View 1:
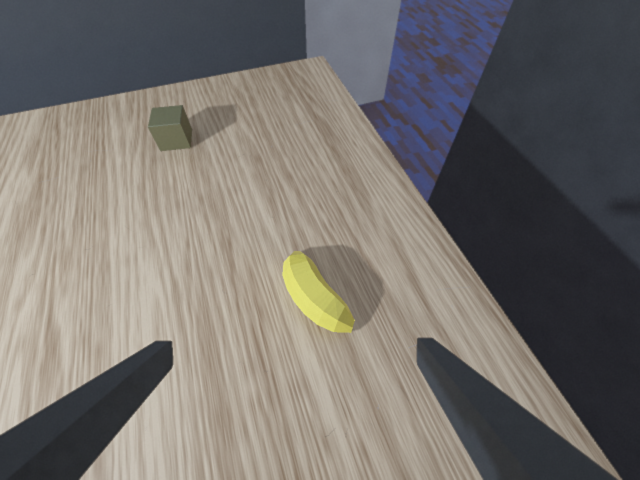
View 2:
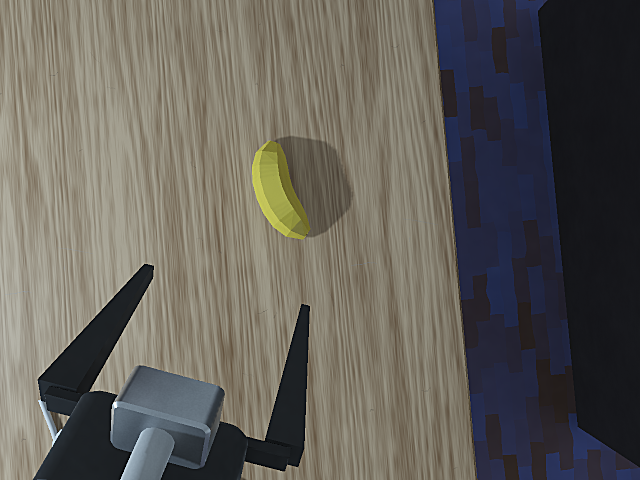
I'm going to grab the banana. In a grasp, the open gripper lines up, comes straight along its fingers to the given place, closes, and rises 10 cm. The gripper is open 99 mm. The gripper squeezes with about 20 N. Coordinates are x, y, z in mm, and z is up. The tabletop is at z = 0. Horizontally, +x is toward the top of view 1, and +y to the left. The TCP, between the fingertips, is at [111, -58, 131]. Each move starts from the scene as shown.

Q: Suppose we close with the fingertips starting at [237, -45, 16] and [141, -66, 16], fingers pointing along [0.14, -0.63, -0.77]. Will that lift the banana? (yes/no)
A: no

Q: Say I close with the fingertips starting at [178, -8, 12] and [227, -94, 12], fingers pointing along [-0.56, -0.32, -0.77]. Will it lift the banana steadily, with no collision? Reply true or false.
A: true

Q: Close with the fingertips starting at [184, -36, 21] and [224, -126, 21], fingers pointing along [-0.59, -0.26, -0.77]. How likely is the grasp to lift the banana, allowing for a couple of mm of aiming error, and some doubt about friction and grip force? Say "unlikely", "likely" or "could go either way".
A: could go either way

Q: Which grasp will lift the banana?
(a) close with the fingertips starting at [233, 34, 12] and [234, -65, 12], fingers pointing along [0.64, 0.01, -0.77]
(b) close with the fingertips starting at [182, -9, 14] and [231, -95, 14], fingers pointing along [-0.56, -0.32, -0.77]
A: (b)
